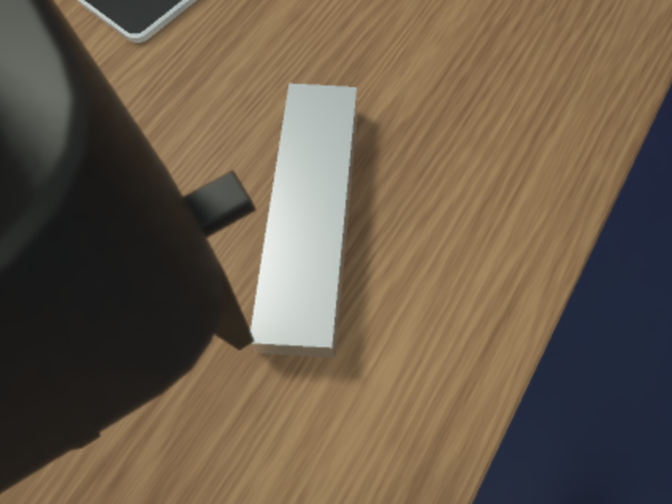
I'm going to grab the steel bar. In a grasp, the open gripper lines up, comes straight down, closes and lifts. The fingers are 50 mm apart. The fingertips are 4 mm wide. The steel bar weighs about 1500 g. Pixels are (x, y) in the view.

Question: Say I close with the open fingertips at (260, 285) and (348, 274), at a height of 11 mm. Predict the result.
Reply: It swings in the fingers, since they grip too far from its center of mass.
